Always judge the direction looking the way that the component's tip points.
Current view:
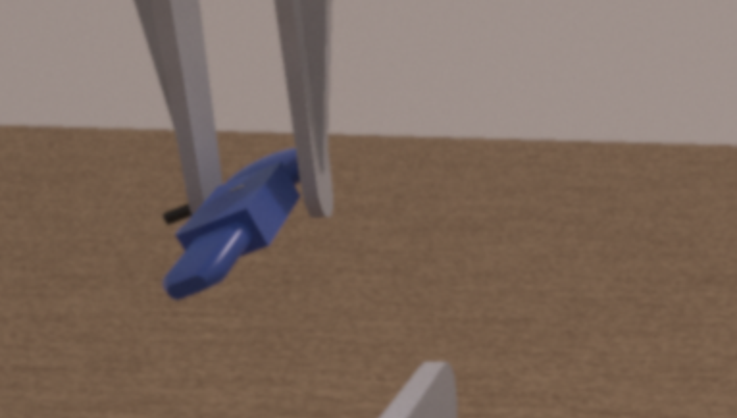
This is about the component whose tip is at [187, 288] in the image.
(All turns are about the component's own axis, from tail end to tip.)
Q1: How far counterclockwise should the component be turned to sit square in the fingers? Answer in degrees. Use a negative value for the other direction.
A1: 17
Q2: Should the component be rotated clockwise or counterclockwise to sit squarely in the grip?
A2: counterclockwise
